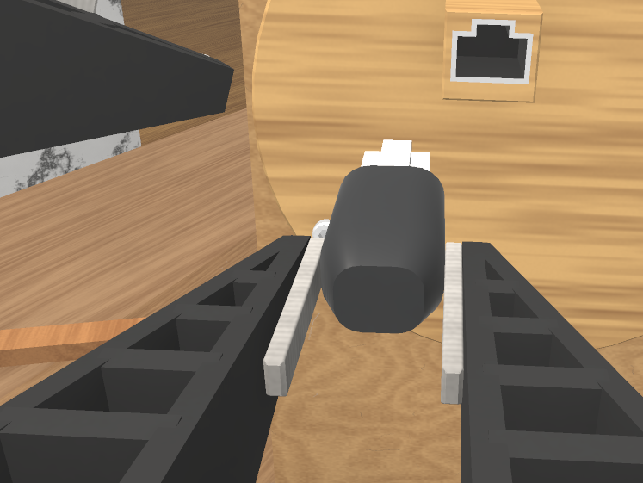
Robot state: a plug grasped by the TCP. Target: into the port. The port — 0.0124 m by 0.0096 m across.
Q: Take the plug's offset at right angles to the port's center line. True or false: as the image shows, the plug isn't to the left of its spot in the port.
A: False
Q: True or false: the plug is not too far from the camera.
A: False
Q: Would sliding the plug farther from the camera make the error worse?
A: Yes
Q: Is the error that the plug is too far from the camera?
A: Yes
